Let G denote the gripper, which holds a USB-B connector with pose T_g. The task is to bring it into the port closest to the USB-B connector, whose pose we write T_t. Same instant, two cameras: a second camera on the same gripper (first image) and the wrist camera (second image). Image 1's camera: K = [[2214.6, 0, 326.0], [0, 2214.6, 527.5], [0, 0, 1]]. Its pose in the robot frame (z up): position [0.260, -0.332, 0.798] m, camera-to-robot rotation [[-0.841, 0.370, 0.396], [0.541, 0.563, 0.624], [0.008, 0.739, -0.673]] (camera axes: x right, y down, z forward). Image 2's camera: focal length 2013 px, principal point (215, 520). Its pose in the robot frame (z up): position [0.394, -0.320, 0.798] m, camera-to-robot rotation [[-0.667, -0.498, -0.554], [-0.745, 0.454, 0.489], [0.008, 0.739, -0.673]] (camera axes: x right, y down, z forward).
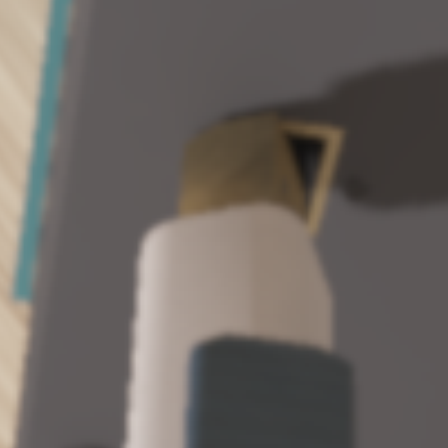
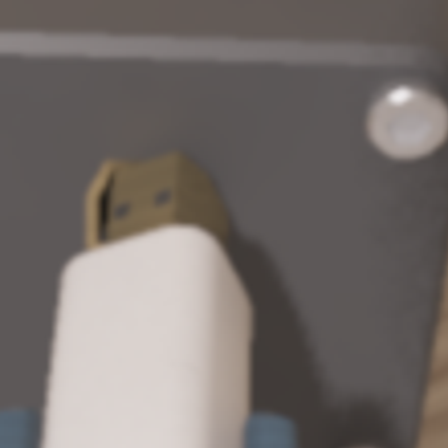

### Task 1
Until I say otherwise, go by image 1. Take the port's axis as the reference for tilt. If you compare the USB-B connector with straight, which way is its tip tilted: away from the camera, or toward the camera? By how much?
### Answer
Toward the camera, 2.2 degrees

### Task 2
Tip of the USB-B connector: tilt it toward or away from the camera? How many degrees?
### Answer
Away, 2.2°

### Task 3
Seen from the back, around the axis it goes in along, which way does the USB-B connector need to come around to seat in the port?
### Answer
Clockwise

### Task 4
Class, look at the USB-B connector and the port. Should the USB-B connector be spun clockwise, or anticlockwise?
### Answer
clockwise

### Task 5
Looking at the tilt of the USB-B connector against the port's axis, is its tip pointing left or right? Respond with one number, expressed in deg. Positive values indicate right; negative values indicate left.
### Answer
+0.1

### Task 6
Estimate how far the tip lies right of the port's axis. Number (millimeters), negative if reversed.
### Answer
-1.8

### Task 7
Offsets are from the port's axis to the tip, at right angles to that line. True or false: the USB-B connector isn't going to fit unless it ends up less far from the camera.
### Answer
False
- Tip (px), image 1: (242, 161)
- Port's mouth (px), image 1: (266, 174)
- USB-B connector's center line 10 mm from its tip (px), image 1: (239, 254)
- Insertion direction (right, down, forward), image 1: [-0.01, -0.74, 0.67]
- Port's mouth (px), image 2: (148, 207)
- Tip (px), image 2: (165, 192)
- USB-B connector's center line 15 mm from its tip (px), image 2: (155, 317)
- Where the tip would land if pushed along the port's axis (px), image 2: (165, 188)
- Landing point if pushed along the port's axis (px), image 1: (242, 155)

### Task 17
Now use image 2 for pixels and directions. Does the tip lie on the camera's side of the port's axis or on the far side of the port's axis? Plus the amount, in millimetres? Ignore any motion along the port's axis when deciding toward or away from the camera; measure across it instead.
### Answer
2.0 mm to the camera's side

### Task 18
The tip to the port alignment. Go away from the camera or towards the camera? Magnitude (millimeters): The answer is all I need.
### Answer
2.0 mm away

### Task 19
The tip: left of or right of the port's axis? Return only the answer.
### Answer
Right

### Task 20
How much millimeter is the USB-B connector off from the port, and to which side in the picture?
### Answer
1.3 mm to the right
